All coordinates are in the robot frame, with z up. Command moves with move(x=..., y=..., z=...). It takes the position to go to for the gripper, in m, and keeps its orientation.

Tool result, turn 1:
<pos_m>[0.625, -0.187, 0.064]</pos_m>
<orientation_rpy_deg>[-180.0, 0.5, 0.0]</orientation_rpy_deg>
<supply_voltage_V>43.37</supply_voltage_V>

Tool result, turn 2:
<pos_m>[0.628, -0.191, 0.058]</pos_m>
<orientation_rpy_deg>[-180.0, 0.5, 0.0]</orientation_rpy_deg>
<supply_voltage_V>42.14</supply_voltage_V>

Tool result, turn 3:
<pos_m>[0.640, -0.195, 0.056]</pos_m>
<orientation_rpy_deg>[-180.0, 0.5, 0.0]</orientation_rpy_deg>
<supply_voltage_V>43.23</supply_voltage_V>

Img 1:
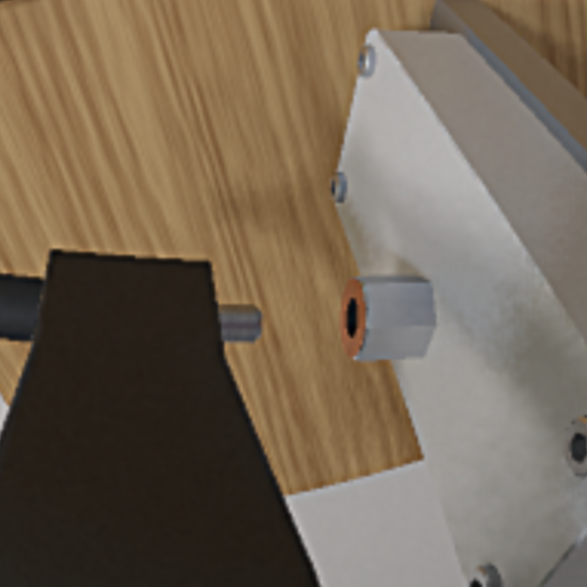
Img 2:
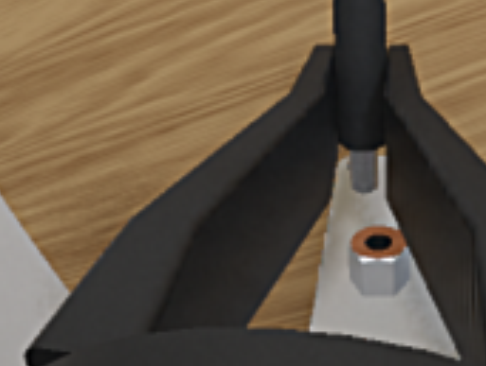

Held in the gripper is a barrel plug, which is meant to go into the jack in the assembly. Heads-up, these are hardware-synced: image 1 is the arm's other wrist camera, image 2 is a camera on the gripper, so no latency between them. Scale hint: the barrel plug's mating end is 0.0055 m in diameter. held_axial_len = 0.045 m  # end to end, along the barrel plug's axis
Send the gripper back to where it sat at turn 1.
move(x=0.625, y=-0.187, z=0.064)
